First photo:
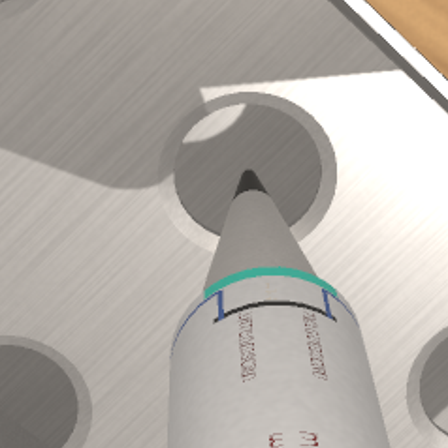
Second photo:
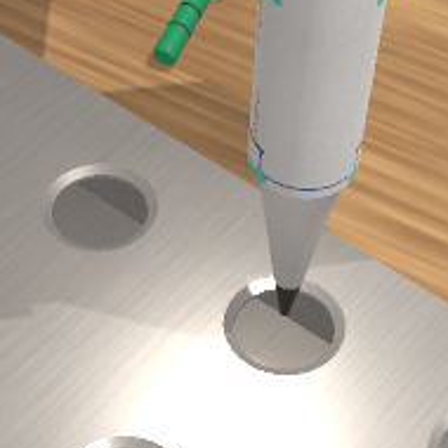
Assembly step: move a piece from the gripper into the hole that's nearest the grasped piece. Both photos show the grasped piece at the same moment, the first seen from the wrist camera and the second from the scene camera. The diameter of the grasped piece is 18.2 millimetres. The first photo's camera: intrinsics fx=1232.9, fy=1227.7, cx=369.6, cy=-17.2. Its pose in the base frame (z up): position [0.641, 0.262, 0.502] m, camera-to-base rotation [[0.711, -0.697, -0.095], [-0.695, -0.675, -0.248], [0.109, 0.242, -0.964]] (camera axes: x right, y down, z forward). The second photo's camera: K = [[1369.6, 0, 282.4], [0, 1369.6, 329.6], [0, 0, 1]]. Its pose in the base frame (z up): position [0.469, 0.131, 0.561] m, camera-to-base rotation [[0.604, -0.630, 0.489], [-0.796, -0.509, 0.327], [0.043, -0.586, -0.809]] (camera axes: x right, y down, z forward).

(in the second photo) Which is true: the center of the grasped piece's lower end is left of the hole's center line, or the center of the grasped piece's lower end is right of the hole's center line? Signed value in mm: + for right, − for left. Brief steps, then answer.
Leading end at (284, 312), hole at (284, 324)
Gap along the axis ≈ 2.5 mm
Pushed straight in, it lands at (283, 320)
Its miss has a component of 0.9 px left
Scale that way ≈ 5.27 px/mm
Offset = 0.9 / 5.27 = 0.2 mm
Final answer: -0.2
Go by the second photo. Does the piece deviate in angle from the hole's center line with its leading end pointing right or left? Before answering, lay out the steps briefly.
Leading end at (284, 312)
50 mm back along its center line: (307, 124)
If it were straight, that would be at (298, 124)
The difference has a component of 8.7 px right
At about 6.29 px/mm, that's 8.7 / 6.29 = 1.4 mm
Its tail end leans asin(1.4 / 50) = 2° that way, so its leading end points left
Final answer: Left
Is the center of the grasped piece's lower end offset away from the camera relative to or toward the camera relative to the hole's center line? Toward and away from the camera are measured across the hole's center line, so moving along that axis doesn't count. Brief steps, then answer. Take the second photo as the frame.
The second photo: leading end at (284, 312), hole at (284, 324)
The first photo: leading end at (248, 176), hole at (248, 176)
Let g be the gap along the axis, d the offset away from the second photo's camera, and s the offset to the right in the second photo
s ≈ -0.2 mm
In the second photo it looks 2.3 mm out along the axis: 0.59 g + 0.81 d = 2.3
In the first photo it looks 0.0 mm out along the axis: 0.39 g - 0.9 d + 0.2 s = 0.0
Solving: g = 2.5 mm, d = 1.0 mm
Final answer: Away
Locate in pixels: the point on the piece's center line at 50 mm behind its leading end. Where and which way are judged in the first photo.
(272, 398)
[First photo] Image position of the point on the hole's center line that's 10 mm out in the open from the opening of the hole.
(249, 208)
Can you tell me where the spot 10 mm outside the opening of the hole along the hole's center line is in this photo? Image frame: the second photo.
(286, 292)
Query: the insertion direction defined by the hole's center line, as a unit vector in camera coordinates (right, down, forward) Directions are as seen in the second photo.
[-0.04, 0.59, 0.81]
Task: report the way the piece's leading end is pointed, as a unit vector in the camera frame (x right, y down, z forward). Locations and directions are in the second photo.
[-0.07, 0.59, 0.81]
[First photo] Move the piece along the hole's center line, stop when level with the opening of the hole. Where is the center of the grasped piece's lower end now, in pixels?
(248, 168)
